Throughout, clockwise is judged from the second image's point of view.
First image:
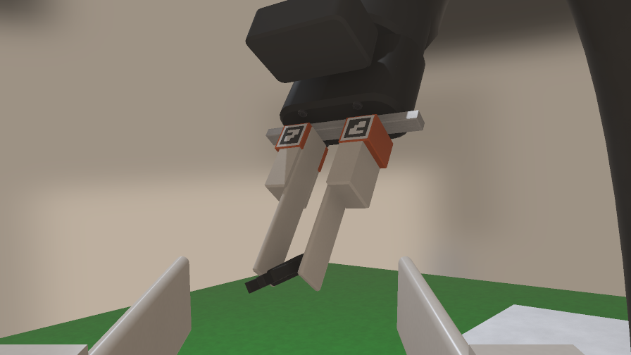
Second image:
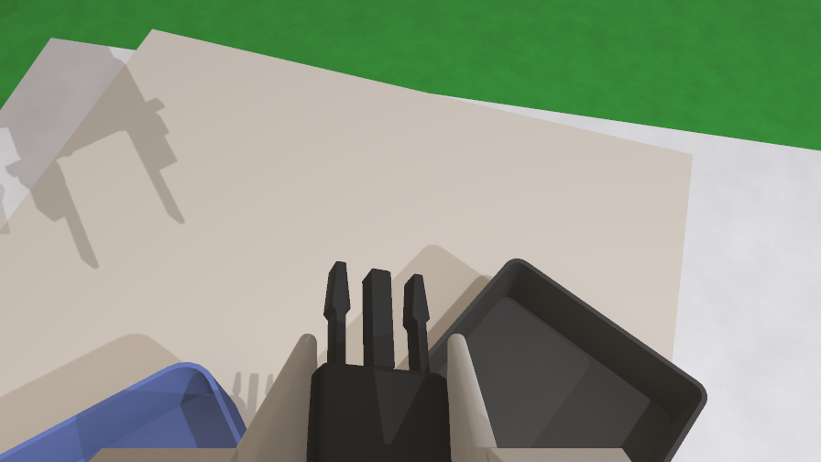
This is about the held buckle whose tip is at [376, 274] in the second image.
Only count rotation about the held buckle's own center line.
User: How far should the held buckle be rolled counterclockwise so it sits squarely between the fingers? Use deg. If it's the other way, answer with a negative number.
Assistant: 24
